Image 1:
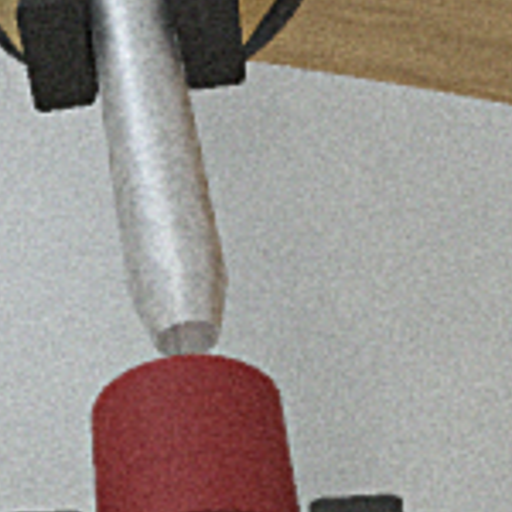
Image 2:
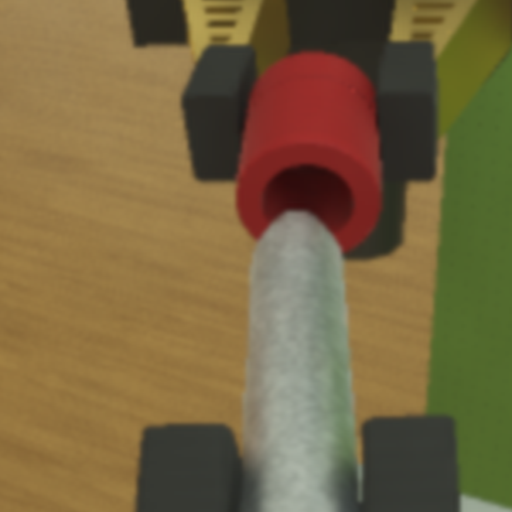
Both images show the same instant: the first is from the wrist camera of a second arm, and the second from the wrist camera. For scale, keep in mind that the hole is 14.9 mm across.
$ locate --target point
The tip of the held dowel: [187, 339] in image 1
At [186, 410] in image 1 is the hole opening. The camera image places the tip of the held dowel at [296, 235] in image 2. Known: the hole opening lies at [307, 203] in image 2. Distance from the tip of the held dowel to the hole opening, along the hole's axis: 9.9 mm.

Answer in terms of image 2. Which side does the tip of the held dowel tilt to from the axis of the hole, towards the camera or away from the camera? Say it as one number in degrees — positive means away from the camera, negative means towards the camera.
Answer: 7
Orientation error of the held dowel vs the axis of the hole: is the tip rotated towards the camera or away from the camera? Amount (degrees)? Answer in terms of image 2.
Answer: Away, 7°
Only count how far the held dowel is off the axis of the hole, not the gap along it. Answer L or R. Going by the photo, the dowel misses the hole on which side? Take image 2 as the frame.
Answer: L
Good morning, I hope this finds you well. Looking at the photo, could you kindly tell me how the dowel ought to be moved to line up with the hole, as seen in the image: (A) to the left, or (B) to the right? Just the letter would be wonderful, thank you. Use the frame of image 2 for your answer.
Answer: B
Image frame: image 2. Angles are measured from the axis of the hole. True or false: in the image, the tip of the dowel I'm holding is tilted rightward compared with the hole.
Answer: False
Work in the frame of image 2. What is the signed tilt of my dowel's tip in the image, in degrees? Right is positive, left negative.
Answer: -2°
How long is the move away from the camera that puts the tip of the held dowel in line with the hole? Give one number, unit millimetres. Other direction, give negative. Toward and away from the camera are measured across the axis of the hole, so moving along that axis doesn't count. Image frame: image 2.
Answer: 0.9
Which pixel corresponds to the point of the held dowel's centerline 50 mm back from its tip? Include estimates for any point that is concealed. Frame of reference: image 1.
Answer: [139, 62]
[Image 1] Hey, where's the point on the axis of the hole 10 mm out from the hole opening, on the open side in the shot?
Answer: [179, 345]
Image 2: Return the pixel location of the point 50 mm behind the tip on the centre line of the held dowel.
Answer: [299, 451]
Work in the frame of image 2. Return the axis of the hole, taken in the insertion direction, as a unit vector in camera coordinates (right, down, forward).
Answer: [-0.01, -0.64, 0.77]
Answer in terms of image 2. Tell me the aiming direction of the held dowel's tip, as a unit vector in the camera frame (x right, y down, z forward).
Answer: [-0.06, -0.54, 0.84]
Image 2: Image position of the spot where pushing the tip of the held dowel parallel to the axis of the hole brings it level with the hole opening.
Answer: [299, 198]
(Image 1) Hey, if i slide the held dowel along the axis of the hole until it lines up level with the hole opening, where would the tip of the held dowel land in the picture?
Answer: [194, 404]
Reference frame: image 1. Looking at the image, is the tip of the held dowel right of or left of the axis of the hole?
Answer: Right
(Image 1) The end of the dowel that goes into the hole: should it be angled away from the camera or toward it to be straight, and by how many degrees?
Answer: Toward the camera, 7°
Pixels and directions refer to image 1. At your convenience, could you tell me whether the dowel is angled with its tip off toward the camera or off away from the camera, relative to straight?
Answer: Away
